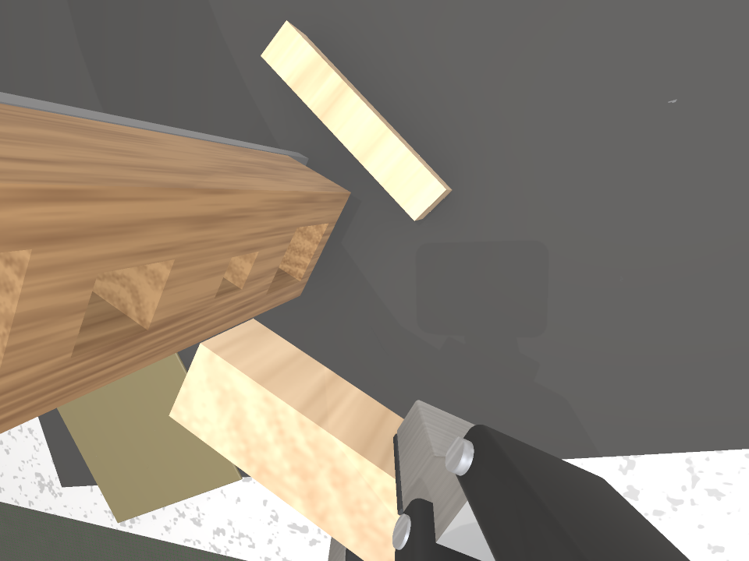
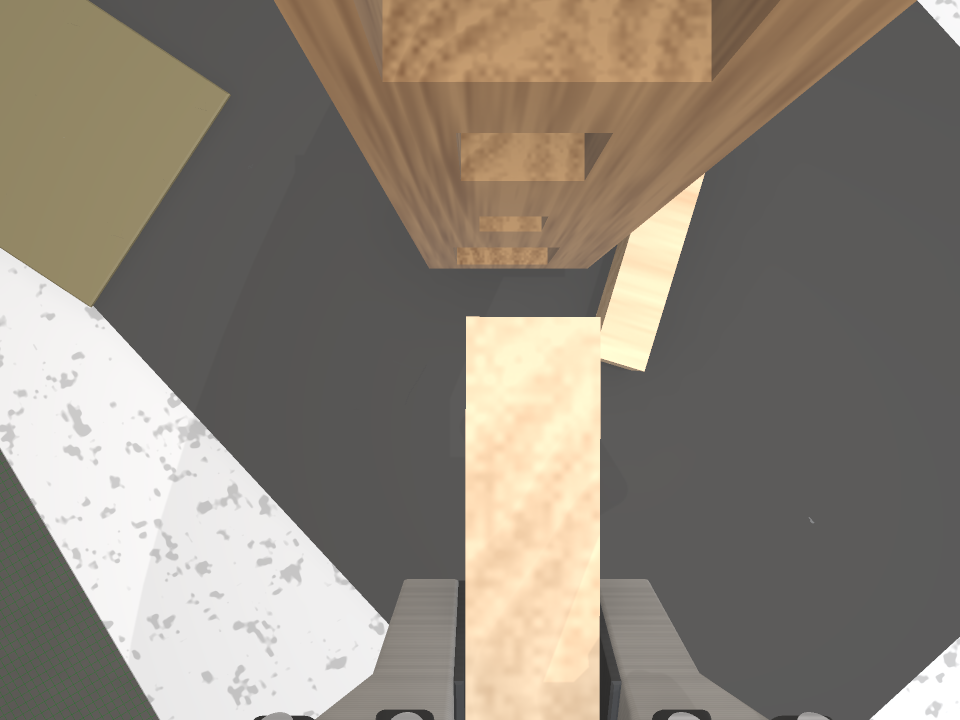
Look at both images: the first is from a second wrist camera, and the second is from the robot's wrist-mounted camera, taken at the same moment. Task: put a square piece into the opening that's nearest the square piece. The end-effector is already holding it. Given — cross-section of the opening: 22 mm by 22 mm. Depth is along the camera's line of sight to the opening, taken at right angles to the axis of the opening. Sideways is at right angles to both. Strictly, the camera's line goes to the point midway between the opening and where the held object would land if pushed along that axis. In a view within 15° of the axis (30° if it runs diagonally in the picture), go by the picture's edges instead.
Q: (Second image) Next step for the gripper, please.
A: It's lined up and straight, so slide it straight in.
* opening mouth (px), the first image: [126, 305]
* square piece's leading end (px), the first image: [213, 364]
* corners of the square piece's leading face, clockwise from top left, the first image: [200, 343], [253, 318], [224, 380], [168, 415]
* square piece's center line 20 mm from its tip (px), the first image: [285, 414]
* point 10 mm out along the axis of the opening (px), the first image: [158, 328]
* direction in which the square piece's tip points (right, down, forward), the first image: [-0.84, -0.52, 0.16]
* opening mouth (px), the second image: [527, 159]
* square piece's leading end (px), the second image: [527, 320]
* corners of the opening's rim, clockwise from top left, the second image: [455, 133], [613, 133], [584, 180], [460, 180]
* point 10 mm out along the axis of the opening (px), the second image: [527, 223]
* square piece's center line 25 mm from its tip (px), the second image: [527, 476]
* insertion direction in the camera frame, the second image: [0.00, -1.00, -0.01]
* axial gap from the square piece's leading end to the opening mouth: 25 mm
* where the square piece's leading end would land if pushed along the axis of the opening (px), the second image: [527, 161]
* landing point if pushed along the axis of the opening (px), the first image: [128, 304]
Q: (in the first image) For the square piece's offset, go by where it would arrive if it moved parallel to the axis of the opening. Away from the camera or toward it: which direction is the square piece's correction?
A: Toward the camera.
